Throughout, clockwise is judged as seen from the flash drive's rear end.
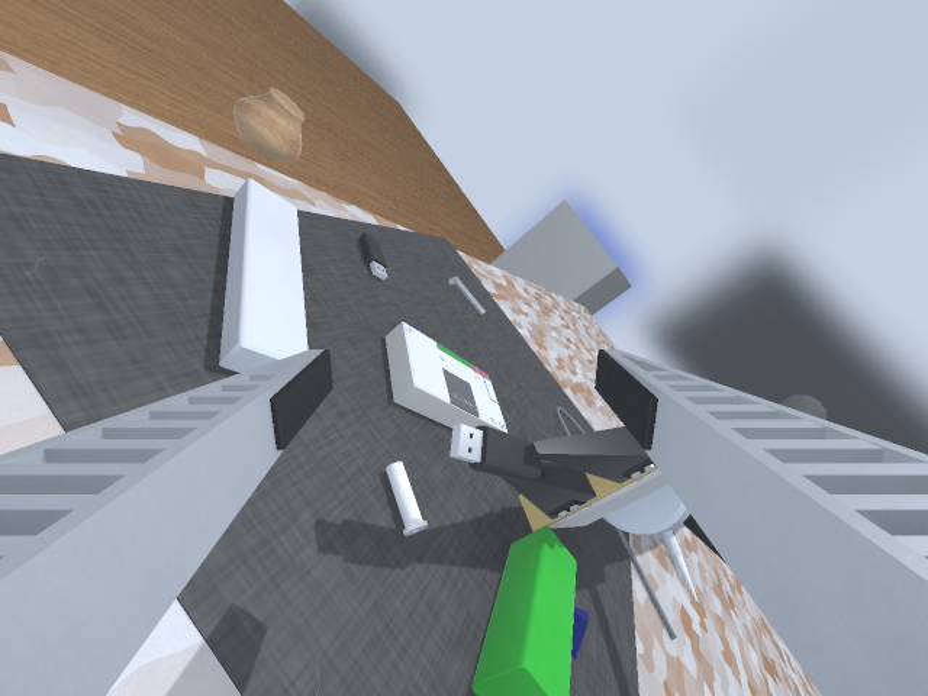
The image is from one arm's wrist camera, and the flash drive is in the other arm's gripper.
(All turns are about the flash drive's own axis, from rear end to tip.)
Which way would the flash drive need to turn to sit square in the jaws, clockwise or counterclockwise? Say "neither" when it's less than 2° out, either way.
Clockwise
